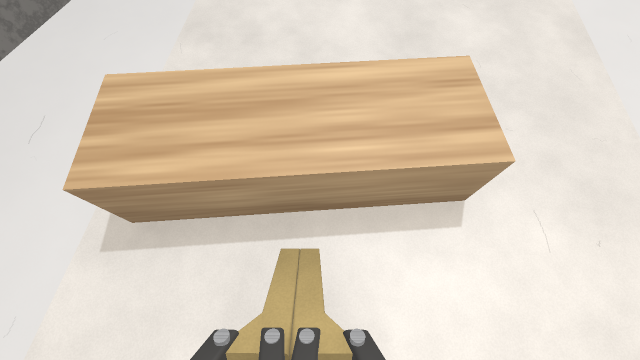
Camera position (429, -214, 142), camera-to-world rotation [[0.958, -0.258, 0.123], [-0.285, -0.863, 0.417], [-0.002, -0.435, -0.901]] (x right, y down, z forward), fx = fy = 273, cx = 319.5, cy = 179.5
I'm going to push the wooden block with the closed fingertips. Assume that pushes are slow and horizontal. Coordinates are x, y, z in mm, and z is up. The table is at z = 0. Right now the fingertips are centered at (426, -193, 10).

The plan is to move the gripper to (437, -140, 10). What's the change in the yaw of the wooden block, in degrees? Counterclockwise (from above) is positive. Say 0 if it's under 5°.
0

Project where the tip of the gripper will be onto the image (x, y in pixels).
(295, 165)

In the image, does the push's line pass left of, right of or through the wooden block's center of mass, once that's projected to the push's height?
Through it
